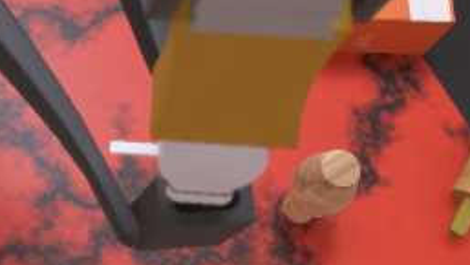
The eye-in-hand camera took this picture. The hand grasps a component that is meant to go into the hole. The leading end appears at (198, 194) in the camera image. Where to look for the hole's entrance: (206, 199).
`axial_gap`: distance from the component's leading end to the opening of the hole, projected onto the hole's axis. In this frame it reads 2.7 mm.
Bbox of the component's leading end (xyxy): [168, 185, 229, 204]
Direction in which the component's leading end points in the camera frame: [0.05, 0.39, 0.92]
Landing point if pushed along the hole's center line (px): (194, 198)
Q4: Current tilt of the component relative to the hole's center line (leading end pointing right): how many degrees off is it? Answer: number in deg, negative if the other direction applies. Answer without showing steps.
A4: 7.5
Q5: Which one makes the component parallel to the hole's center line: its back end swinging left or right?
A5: Right
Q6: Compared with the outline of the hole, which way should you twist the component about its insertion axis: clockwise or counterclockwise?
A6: Twist it counterclockwise.
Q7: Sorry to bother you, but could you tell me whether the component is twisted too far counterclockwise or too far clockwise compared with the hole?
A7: Clockwise
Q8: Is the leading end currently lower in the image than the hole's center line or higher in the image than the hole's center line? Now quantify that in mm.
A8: Higher, 0.2 mm
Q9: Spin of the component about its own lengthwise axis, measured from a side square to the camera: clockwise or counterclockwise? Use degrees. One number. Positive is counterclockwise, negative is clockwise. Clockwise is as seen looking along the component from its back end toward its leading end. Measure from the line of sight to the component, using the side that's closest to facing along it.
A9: 12.8
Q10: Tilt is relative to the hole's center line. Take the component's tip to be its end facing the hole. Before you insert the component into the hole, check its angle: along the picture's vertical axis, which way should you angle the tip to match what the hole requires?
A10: Up
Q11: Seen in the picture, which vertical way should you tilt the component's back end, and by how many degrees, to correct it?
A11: Down, 12.0°
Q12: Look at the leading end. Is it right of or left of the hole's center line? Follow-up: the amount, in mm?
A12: Left, 2.2 mm
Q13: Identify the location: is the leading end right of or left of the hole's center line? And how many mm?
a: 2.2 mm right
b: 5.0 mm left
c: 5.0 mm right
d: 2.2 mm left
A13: d
